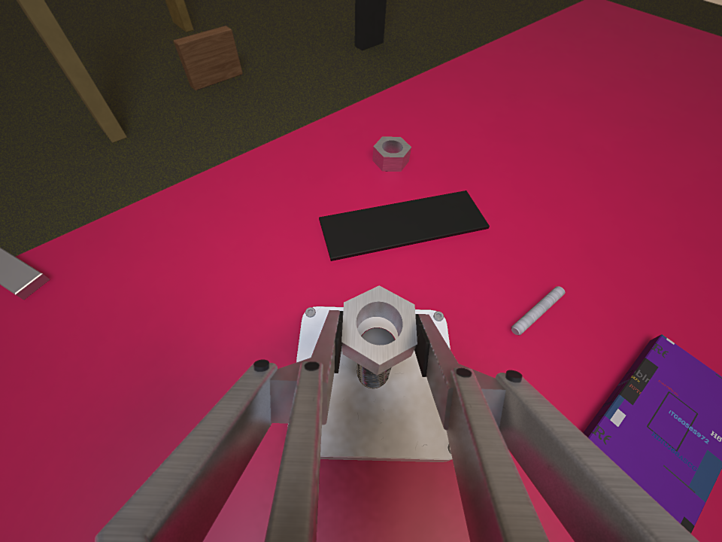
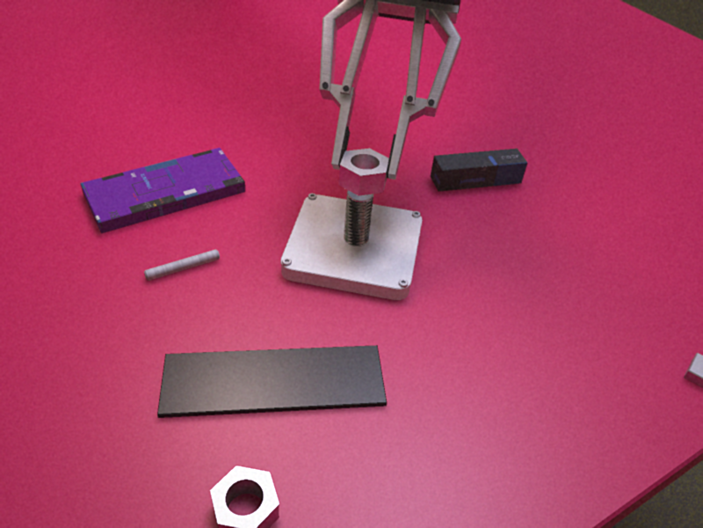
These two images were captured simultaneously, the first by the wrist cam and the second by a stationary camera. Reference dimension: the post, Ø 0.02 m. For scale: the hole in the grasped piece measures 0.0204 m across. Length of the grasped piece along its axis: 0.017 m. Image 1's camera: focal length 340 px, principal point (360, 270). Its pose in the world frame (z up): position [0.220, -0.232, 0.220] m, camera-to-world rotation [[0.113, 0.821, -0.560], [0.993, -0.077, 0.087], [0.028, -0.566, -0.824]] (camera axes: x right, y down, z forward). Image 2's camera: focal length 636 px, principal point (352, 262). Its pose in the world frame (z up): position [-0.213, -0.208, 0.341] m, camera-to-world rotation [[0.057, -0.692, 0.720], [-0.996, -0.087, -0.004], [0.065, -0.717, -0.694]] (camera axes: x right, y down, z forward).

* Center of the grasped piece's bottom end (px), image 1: (376, 336)
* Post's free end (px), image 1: (377, 344)
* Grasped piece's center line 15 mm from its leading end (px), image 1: (379, 324)
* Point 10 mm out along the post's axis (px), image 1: (379, 336)
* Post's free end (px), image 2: (360, 192)
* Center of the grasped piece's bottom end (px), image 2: (363, 181)
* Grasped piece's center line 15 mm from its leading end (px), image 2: (364, 164)
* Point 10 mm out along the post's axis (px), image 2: (361, 181)
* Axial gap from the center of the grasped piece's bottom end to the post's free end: 9.7 mm
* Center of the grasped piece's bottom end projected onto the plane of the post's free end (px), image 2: (362, 192)
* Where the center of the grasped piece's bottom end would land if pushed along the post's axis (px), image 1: (375, 344)
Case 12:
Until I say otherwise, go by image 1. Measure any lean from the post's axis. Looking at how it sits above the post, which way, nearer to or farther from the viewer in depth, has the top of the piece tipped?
Toward the viewer
